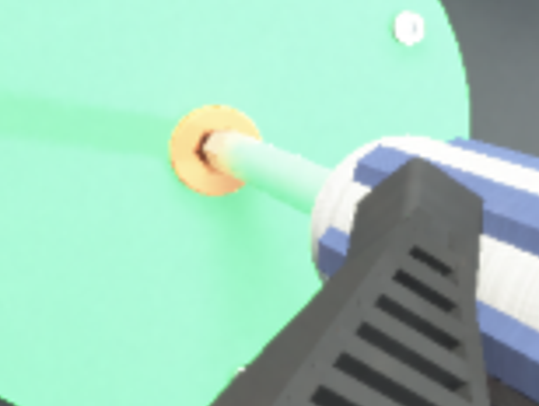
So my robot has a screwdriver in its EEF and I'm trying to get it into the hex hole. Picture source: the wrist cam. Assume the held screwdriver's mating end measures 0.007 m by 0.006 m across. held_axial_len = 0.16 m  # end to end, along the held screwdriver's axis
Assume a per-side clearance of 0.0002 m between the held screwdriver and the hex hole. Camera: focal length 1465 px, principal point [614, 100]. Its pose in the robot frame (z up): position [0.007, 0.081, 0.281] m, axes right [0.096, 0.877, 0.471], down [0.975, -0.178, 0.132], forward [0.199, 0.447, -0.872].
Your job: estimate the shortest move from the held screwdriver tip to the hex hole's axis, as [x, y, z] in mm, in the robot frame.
[0.8, -0.6, 0.0]
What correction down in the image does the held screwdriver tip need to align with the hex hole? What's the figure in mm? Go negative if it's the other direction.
0.9
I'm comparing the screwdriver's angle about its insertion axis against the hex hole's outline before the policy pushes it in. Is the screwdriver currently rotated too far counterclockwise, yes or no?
No.
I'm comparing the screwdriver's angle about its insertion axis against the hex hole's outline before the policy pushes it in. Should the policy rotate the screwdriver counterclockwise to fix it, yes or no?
Yes.
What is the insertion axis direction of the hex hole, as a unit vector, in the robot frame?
[0.00, 0.00, -1.00]
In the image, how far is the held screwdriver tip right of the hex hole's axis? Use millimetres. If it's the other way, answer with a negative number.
0.5
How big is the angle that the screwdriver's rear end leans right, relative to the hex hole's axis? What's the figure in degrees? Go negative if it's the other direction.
0.9
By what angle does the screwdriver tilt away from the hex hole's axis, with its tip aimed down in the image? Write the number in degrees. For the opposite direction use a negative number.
2.6
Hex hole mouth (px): [218, 152]
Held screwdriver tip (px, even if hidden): [222, 148]
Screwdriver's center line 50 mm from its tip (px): [312, 189]
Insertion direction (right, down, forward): [-0.47, -0.13, 0.87]
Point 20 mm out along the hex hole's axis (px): [247, 172]
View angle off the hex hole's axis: 16.3 degrees
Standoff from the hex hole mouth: 1.4 mm
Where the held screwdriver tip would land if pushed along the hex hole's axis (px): [220, 146]
